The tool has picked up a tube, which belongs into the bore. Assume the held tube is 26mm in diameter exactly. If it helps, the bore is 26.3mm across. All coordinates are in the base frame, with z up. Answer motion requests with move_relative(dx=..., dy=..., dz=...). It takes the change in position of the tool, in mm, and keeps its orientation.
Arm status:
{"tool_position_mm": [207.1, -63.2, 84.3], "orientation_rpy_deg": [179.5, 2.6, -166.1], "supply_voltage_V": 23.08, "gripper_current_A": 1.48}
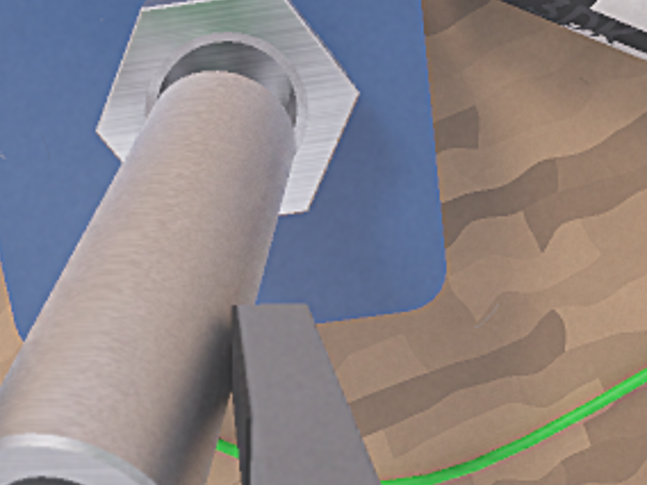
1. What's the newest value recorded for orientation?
[179.5, 2.6, -166.1]
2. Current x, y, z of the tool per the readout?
[207.1, -63.2, 84.3]
